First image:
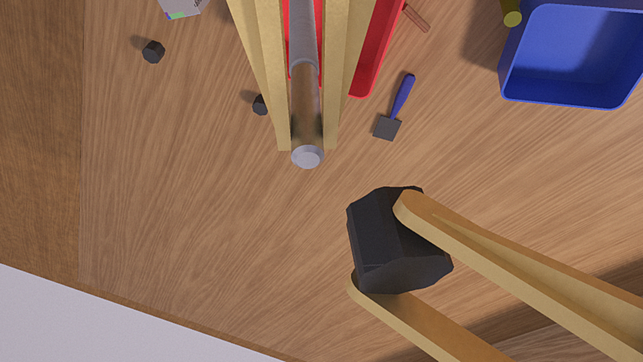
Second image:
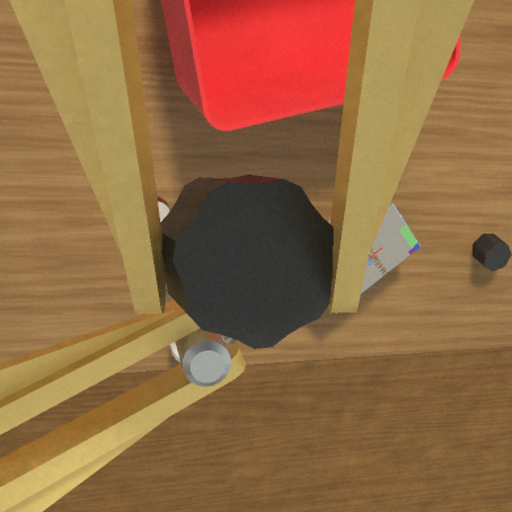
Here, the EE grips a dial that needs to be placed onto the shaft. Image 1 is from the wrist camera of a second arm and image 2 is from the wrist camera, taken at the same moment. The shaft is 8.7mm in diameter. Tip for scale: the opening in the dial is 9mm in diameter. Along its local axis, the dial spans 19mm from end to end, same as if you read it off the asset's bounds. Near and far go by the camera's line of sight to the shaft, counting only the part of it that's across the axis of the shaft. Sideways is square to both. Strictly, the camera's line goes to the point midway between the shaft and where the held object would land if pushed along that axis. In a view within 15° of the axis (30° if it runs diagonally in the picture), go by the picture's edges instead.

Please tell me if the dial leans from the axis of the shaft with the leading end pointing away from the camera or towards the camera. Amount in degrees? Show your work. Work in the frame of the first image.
If it were straight, the dial would be seen about 53° from end-on
It's seen about 60° from end-on
Its tail end leans 60 - 53 = 7° away from the camera, so its leading end points towards the camera
=> towards, 7°

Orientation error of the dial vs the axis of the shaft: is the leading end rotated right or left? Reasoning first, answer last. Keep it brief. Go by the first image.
Leading end at [386, 209]
10 mm back along its center line: [396, 243]
If it were straight, that would be at [393, 241]
The difference has a component of 2.9 px right
At about 4.02 px/mm, that's 2.9 / 4.02 = 0.7 mm
Its tail end leans asin(0.7 / 10) = 4° that way, so its leading end points left
=> left

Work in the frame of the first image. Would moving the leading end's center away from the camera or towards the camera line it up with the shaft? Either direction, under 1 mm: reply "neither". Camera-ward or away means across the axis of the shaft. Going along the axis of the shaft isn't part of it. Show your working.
The first image: leading end at [386, 209], shaft at [307, 160]
The second image: leading end at [228, 248], shaft at [207, 366]
Let g be the gap along the axis, d the offset away from the first image's camera, and s the offset to the right in the first image
s ≈ 18.8 mm
In the first image it looks 13.8 mm out along the axis: 0.7 g + 0.71 d - 0.09 s = 13.8
In the second image it looks 9.0 mm across the axis (right is positive): 0.97 d - 0.23 s = 9.0
Solving: g = 8.2 mm, d = 13.7 mm
=> towards
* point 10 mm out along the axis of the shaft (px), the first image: [309, 189]
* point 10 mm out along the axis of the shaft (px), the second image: [215, 389]
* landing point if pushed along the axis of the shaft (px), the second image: [220, 236]
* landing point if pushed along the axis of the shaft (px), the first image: [382, 186]

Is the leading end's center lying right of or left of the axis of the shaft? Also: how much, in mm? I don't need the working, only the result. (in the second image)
right, 11.1 mm
